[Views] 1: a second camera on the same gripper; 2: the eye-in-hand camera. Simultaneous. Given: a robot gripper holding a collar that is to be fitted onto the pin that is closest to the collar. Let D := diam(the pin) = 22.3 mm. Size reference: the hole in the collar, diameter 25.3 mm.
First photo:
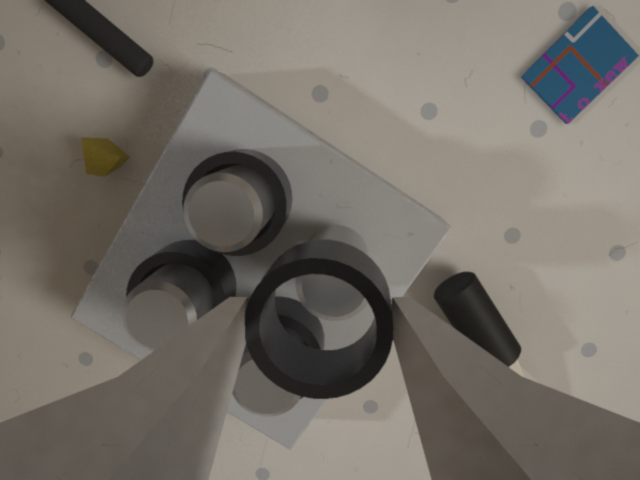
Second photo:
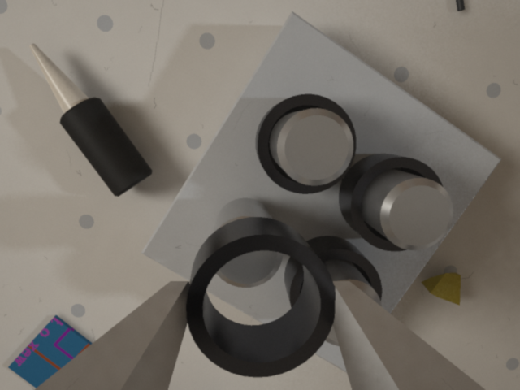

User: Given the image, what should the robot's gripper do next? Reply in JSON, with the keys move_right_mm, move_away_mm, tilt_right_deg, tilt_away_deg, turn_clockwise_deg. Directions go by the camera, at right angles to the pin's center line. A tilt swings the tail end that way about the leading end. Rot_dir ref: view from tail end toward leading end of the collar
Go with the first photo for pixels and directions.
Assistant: {"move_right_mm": 2.0, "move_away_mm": 0.9, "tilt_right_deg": 3, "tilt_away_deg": -1, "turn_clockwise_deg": 0}
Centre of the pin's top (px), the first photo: (334, 286)
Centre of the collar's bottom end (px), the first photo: (325, 302)
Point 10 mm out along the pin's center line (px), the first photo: (333, 297)
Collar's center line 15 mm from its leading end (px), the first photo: (318, 325)
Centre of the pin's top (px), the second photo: (246, 254)
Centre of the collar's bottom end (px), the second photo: (255, 278)
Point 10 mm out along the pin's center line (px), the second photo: (246, 265)
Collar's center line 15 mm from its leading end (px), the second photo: (261, 302)
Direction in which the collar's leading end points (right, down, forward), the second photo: [-0.10, -0.16, 0.98]
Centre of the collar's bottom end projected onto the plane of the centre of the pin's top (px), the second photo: (252, 257)
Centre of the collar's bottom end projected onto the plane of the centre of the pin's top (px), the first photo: (327, 282)
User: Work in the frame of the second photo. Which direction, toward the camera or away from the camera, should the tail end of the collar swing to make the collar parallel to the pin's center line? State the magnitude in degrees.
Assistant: 0°
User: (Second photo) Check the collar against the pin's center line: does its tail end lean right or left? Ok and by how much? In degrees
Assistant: Right, 3°
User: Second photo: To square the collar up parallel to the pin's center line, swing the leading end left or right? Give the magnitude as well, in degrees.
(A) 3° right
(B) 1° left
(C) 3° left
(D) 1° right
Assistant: A
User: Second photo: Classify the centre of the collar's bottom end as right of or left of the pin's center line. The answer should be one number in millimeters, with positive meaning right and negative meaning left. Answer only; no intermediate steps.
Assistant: 1.9
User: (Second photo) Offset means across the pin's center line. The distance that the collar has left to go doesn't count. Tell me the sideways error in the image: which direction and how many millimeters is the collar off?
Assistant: Right, 1.9 mm
